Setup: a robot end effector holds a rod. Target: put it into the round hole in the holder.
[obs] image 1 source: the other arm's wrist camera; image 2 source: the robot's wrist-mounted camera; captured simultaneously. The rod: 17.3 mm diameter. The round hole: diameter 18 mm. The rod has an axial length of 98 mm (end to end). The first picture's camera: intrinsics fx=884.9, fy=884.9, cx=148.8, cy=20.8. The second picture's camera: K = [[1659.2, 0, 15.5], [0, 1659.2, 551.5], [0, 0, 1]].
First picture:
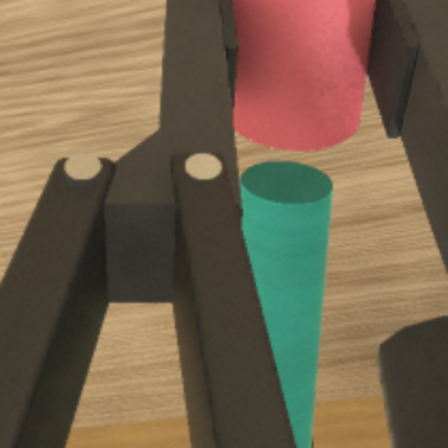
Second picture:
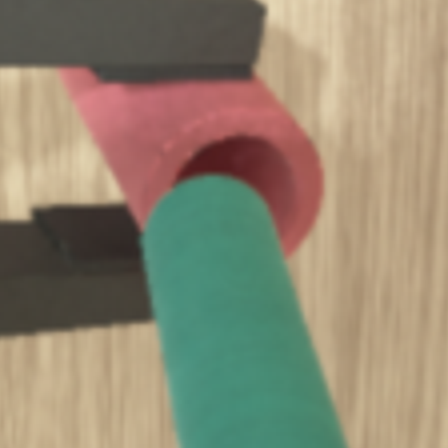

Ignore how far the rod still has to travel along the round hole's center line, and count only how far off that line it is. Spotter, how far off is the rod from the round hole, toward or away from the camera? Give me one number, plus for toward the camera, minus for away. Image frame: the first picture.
+7 mm

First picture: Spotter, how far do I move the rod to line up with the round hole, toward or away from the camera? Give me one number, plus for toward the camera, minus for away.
-7 mm

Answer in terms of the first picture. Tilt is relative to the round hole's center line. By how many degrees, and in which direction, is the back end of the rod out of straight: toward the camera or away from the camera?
9°, toward the camera

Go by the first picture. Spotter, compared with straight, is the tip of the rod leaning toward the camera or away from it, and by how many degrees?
Away from the camera, 9°

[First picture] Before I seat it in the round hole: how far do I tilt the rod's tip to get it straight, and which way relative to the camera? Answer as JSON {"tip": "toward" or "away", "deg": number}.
{"tip": "toward", "deg": 9}
